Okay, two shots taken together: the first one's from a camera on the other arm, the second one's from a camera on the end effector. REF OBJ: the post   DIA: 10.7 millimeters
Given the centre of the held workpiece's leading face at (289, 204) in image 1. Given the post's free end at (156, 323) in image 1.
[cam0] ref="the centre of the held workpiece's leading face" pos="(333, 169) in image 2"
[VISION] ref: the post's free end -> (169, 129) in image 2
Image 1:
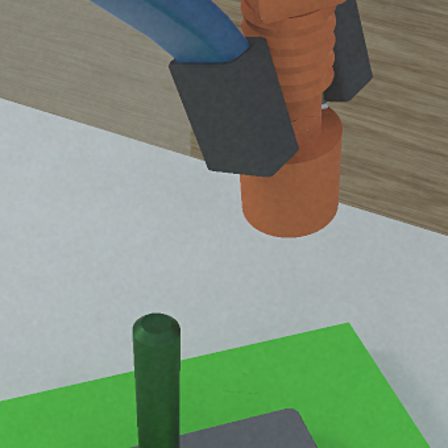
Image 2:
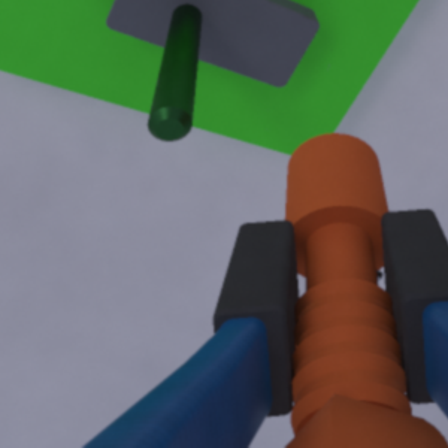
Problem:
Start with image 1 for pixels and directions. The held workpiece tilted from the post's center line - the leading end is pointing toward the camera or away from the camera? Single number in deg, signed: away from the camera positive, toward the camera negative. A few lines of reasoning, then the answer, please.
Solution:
Leading end at (289, 204)
30 mm back along its center line: (289, 90)
If it were straight, that would be at (305, 81)
The difference has a component of 8.6 px toward the camera
At about 2.5 px/mm, that's 8.6 / 2.5 = 3.4 mm
Its rear end leans asin(3.4 / 30) = 7° that way, so its leading end points away from the camera
=> 7

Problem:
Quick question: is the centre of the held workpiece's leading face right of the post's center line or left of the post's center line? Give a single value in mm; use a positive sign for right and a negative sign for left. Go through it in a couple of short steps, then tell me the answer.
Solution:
Leading end at (289, 204), post at (156, 323)
Gap along the axis ≈ 14.7 mm
Pushed straight on, it lands at (283, 255)
Its miss has a component of 122.8 px right
Scale that way ≈ 4.34 px/mm
Offset = 122.8 / 4.34 = 28.3 mm
=> 28.3

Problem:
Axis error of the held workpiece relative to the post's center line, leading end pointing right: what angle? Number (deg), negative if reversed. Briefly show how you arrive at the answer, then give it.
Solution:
Leading end at (289, 204)
30 mm back along its center line: (289, 90)
If it were straight, that would be at (305, 81)
The difference has a component of 16.8 px left
At about 5.03 px/mm, that's 16.8 / 5.03 = 3.3 mm
Its rear end leans asin(3.3 / 30) = 6° that way, so its leading end points right
=> 6

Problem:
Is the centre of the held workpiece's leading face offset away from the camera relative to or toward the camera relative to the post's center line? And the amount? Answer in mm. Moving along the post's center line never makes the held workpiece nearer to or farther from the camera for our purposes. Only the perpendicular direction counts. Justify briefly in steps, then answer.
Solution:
Image 1: leading end at (289, 204), post at (156, 323)
Image 2: leading end at (333, 169), post at (169, 129)
Let g be the gap along the axis, d the offset away from image 1's camera, and s the offset to the right in image 1
s ≈ 28.3 mm
In image 1 it looks 26.3 mm out along the axis: 0.72 g + 0.69 d - 0.08 s = 26.3
In image 2 it looks 6.4 mm out along the axis: 0.63 g - 0.62 d + 0.46 s = 6.4
Solving: g = 14.9 mm, d = 25.8 mm
=> away, 25.8 mm
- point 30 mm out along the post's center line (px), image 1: (153, 211)
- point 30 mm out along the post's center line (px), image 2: (152, 234)
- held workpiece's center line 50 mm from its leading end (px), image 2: (352, 434)
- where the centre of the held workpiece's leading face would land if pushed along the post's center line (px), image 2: (321, 128)
